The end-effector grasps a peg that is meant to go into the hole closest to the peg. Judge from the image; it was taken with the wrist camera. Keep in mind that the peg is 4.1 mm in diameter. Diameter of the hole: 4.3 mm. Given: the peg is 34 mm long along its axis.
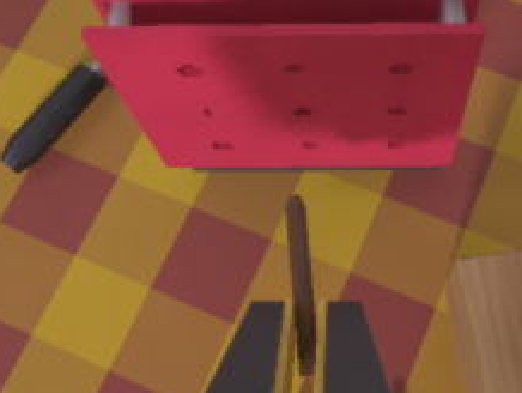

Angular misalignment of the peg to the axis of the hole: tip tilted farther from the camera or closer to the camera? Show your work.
If it were straight, the peg would be seen about 73° from end-on
It's seen about 80° from end-on
Its rear end leans 80 - 73 = 7° farther from the camera, so its tip points closer to the camera
Answer: closer

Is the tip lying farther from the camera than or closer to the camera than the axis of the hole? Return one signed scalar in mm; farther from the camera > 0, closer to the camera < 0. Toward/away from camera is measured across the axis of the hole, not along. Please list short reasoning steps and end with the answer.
Tip at (294, 195), hole at (295, 70)
Gap along the axis ≈ 25.7 mm
Pushed straight in, it lands at (297, 78)
Its miss has a component of 7.5 px farther from the camera
Scale that way ≈ 2.06 px/mm
Offset = 7.5 / 2.06 = 3.6 mm
Answer: 3.6

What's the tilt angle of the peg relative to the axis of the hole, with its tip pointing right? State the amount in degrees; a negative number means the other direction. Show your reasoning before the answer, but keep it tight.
Tip at (294, 195)
30 mm back along its center line: (307, 351)
If it were straight, that would be at (291, 351)
The difference has a component of 17.1 px right
At about 5.35 px/mm, that's 17.1 / 5.35 = 3.2 mm
Its rear end leans asin(3.2 / 30) = 6° that way, so its tip points left
Answer: -6
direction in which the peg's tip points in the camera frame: [-0.10, -0.96, 0.25]
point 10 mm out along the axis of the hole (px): (294, 115)
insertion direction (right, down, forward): [0.00, -0.93, 0.38]
